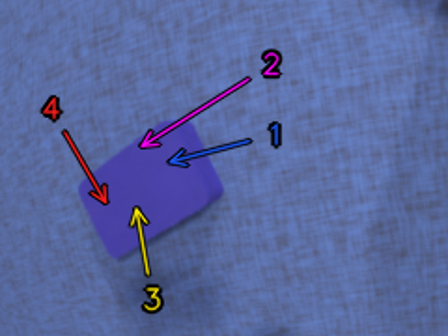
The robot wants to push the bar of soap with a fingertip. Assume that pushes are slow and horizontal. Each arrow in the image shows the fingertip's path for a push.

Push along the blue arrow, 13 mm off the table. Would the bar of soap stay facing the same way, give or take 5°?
No.
